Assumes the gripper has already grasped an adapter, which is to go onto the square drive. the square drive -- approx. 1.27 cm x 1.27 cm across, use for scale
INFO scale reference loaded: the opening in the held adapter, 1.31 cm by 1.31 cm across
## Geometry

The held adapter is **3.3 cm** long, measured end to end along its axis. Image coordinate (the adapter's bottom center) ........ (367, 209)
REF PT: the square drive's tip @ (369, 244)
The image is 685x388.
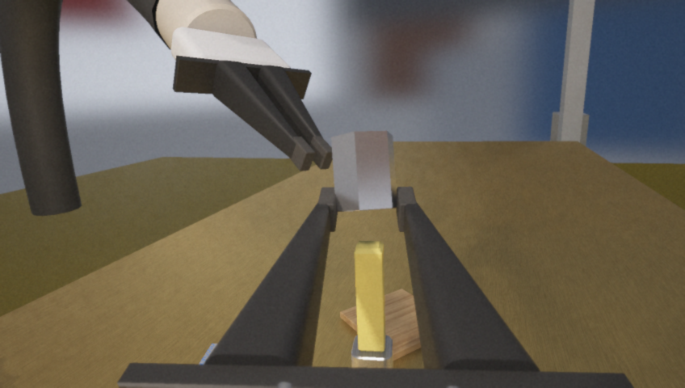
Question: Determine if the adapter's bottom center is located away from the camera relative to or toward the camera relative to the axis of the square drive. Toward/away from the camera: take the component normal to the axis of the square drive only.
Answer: toward
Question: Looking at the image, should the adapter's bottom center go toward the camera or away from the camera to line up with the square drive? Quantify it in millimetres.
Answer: away, 2.7 mm
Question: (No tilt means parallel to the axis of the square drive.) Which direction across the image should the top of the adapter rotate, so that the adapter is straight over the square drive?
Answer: Right
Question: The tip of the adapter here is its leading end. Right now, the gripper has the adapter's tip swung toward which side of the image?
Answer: Right
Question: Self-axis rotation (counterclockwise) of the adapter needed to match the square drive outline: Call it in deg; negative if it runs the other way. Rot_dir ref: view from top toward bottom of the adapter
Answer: 7
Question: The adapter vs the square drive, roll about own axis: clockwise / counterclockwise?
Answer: clockwise
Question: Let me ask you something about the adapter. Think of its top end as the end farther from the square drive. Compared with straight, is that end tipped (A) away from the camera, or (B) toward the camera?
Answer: A
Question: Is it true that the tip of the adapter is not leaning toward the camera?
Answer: No
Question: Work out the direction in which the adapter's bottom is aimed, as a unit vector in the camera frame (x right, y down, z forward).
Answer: [0.07, 1.00, -0.03]
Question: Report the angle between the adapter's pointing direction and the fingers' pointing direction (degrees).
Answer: 117°
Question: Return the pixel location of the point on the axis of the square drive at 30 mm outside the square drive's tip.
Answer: (367, 181)
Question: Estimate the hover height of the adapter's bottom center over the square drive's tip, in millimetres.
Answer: 17.6 mm
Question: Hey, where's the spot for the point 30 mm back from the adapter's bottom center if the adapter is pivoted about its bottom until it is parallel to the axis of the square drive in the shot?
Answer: (365, 142)
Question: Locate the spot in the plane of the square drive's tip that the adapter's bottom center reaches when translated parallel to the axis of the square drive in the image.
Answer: (368, 246)
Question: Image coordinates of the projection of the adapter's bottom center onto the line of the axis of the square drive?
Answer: (367, 208)
